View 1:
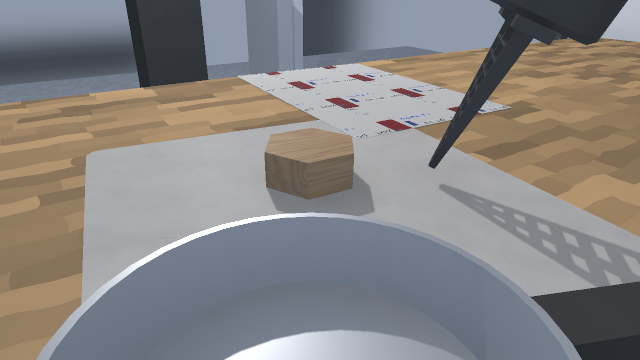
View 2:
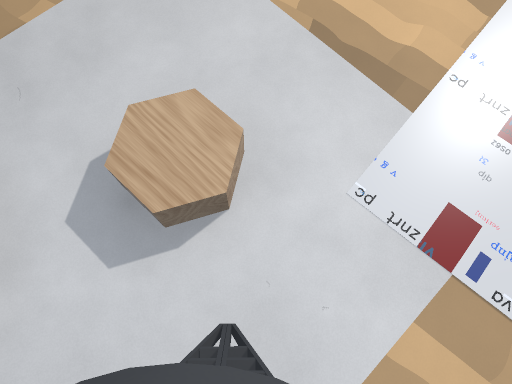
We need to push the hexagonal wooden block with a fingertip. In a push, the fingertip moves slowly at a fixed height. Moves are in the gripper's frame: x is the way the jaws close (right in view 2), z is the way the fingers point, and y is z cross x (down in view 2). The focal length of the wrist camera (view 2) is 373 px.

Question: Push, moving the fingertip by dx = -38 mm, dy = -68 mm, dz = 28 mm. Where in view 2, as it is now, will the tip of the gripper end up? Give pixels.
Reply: (154, 174)

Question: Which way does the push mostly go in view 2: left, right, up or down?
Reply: up

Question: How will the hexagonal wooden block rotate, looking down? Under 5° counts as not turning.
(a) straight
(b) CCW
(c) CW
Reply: c
